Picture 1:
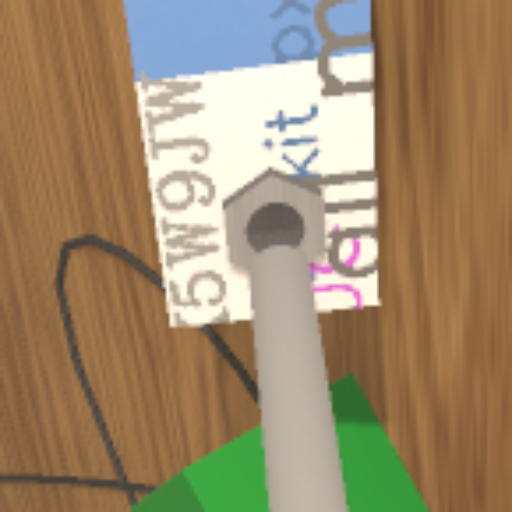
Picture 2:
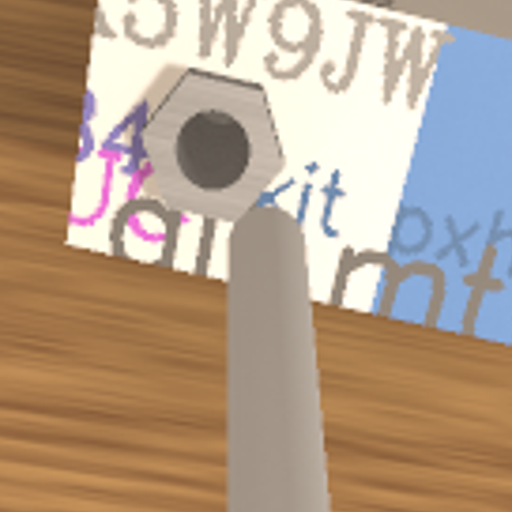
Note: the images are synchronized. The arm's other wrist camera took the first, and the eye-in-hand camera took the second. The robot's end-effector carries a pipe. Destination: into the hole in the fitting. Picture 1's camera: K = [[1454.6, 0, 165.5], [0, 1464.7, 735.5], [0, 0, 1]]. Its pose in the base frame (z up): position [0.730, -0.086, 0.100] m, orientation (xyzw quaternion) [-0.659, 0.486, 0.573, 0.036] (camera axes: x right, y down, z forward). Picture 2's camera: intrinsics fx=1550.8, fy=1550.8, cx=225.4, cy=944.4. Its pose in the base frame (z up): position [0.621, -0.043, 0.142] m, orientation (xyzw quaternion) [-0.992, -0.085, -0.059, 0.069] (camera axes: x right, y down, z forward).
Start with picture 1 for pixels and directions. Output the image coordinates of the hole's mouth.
(275, 230)

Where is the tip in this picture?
(279, 274)

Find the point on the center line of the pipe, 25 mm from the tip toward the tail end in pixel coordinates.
(291, 370)

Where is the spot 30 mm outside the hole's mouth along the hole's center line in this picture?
(283, 340)

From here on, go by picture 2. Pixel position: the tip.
(266, 246)

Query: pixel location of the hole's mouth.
(212, 150)

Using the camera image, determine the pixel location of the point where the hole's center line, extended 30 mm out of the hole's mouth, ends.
(197, 244)

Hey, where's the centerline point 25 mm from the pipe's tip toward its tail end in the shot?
(271, 351)

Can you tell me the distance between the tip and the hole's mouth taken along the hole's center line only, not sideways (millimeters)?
26

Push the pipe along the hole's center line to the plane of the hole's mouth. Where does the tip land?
(273, 166)

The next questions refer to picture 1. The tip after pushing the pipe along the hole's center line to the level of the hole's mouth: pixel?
(272, 183)

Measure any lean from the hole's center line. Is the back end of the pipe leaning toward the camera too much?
Yes

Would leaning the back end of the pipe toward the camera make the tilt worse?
Yes

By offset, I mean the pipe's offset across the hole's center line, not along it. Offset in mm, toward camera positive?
7 mm

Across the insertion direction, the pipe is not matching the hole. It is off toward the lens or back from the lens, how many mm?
Toward the lens, 7 mm.

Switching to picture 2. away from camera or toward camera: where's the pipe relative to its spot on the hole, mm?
away from camera, 1 mm

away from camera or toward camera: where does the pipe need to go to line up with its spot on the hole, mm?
toward camera, 1 mm

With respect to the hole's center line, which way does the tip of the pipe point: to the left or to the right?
Left

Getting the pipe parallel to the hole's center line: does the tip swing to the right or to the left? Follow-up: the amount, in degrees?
2.9 degrees right
